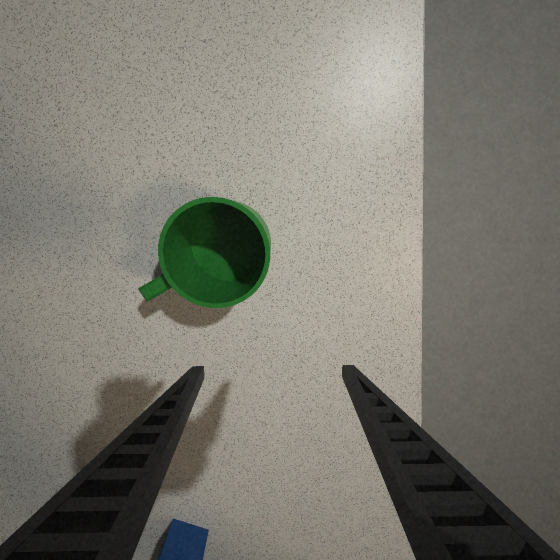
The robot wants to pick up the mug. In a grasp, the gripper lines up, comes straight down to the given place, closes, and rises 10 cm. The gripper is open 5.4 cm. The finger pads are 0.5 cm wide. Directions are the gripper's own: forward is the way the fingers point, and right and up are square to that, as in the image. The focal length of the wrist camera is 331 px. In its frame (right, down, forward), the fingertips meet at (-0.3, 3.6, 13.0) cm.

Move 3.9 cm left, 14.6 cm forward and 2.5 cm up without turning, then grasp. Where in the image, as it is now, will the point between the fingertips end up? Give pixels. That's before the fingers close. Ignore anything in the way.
(224, 258)

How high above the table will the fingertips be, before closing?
4.7 cm

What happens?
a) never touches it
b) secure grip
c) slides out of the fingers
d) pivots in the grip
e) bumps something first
e
